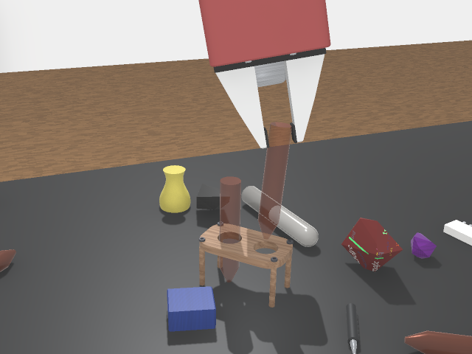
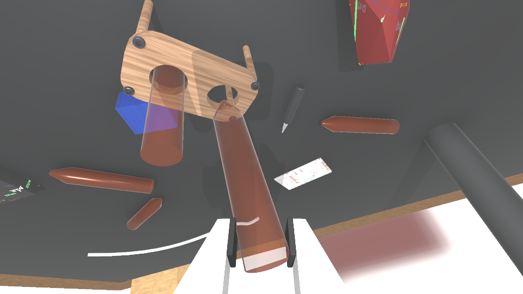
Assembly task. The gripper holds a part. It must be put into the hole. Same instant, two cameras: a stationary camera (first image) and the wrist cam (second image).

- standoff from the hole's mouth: 7.6 mm
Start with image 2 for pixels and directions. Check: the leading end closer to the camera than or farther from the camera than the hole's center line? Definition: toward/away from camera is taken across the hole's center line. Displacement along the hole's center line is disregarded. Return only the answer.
closer
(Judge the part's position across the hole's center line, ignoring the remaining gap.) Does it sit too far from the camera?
No.
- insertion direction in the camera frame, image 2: [-0.17, -0.79, 0.59]
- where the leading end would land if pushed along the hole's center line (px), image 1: [265, 246]
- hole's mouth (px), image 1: [265, 247]
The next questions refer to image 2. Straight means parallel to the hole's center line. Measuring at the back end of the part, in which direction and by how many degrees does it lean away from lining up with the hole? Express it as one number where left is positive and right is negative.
-5.3°
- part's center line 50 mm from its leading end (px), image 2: [240, 161]
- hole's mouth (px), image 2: [223, 98]
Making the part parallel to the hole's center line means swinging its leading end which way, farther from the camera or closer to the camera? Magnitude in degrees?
closer, 5.7 degrees
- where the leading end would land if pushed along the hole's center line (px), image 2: [223, 95]
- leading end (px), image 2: [223, 102]
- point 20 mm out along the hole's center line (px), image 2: [225, 119]
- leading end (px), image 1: [266, 238]
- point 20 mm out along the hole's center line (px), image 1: [266, 226]
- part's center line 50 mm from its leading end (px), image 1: [273, 183]
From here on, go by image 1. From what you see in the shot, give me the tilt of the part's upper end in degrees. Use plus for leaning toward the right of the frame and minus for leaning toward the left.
4.7°
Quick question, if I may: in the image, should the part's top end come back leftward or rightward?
It should come back 4.7° leftward.
